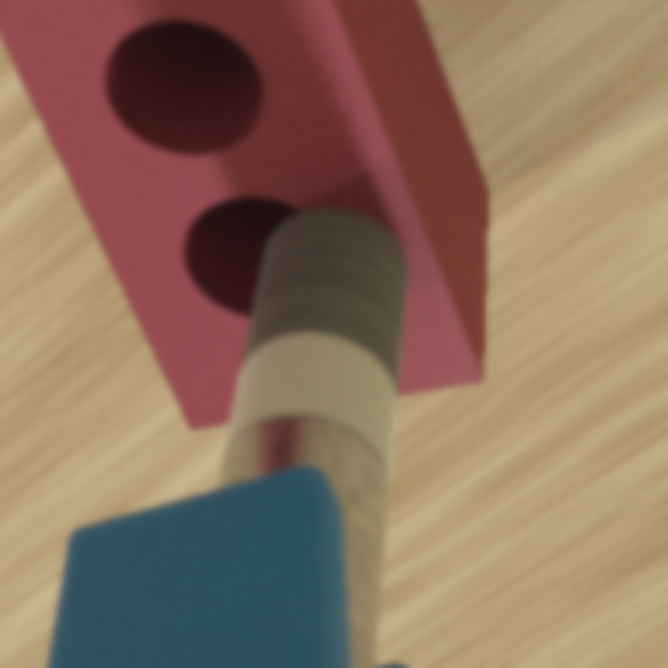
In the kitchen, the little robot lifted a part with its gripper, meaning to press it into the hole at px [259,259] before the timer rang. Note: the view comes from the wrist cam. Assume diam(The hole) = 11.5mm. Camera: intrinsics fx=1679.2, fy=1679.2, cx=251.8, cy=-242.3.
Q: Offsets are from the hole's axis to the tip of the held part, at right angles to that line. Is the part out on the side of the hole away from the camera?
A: No

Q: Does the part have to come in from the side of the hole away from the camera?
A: No

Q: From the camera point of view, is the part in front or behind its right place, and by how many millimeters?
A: In front, 1.3 mm

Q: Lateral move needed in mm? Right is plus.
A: -5.6 mm

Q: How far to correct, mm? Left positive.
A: 5.6 mm

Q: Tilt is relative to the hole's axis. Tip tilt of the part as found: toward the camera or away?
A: As found, the tip is tilted 3° away from the camera.

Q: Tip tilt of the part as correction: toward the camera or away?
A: As correction, the tip should be tilted 3° toward the camera.
